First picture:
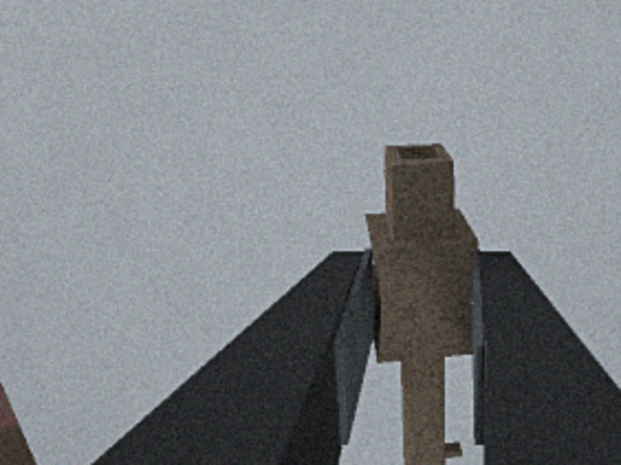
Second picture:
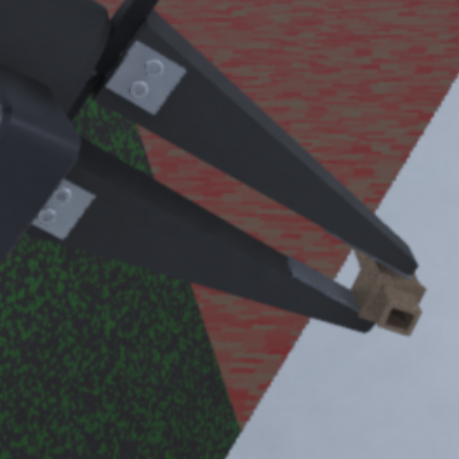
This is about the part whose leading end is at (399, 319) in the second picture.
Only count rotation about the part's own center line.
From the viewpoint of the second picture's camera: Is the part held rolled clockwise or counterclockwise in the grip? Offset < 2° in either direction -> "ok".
counterclockwise
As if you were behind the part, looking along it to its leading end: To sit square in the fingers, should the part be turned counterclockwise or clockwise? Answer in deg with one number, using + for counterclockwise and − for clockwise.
11
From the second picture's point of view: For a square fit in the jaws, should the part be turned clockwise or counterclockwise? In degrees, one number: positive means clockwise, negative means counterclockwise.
11
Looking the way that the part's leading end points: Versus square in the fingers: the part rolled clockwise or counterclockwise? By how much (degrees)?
clockwise, 11°
